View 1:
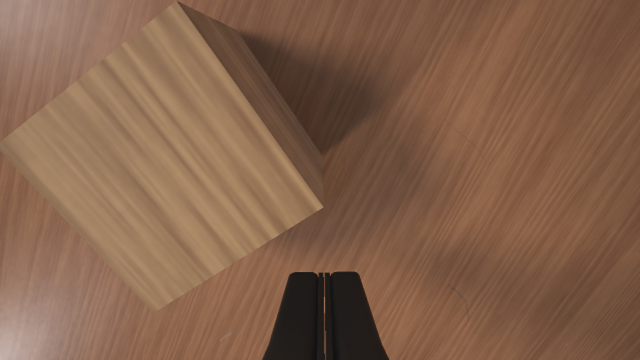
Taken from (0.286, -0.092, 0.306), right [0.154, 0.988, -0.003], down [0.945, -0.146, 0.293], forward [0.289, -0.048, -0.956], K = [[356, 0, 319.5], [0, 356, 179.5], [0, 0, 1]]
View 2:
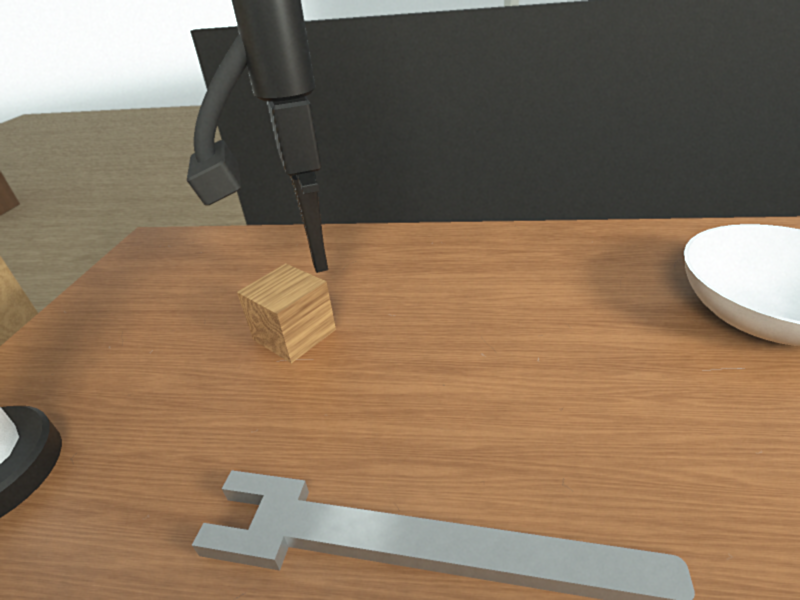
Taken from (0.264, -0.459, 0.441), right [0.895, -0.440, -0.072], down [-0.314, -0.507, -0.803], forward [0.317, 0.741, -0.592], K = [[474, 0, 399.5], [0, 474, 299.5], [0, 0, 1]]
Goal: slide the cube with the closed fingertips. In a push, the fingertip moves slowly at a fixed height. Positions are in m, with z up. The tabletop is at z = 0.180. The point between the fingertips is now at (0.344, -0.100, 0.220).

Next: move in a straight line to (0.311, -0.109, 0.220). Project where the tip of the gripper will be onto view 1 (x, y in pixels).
(270, 182)

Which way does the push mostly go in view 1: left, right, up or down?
up

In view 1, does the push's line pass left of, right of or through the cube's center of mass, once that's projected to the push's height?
Right of it

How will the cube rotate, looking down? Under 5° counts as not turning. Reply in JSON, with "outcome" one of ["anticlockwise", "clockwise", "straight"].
{"outcome": "anticlockwise"}
